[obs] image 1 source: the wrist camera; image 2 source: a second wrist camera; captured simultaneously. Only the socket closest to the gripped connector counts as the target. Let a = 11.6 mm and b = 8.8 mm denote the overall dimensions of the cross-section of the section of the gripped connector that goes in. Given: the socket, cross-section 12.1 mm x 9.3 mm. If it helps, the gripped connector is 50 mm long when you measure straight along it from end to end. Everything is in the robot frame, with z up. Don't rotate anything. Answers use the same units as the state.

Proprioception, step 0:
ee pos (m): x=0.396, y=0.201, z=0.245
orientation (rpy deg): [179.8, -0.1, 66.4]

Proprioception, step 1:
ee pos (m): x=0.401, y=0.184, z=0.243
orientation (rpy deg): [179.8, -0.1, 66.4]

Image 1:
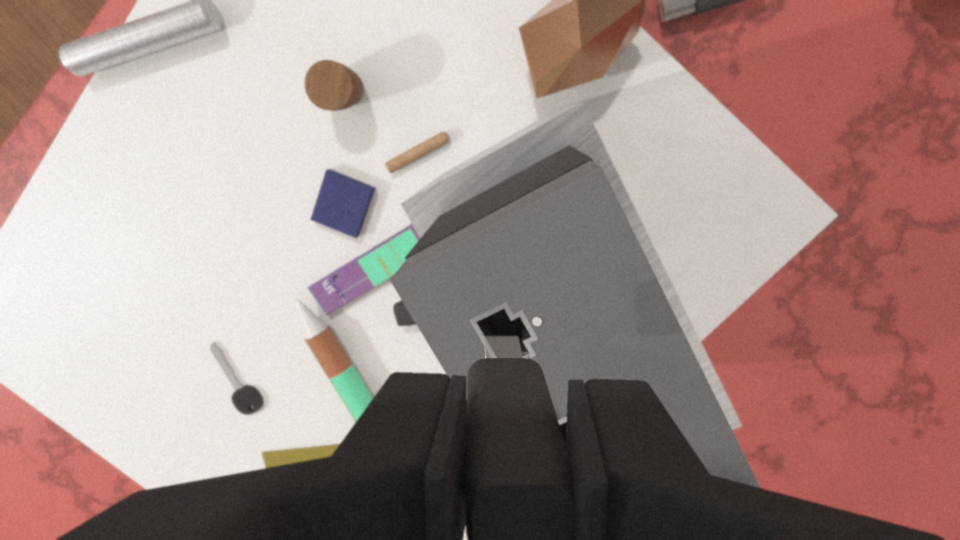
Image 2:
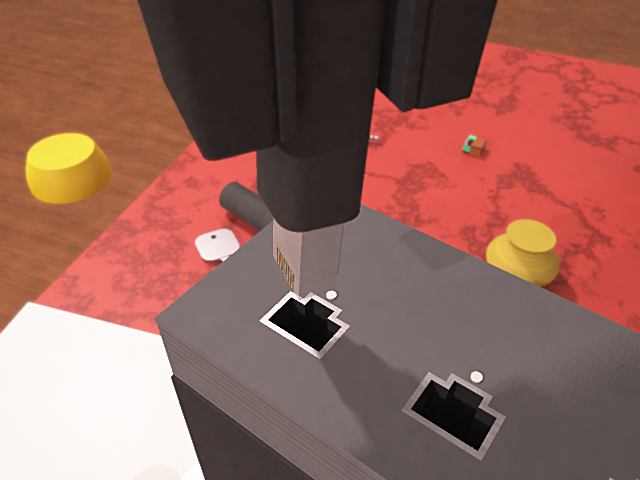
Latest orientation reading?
[179.8, -0.1, 66.4]

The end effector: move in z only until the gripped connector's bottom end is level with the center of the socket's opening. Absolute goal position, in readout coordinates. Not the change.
x=0.401, y=0.184, z=0.229
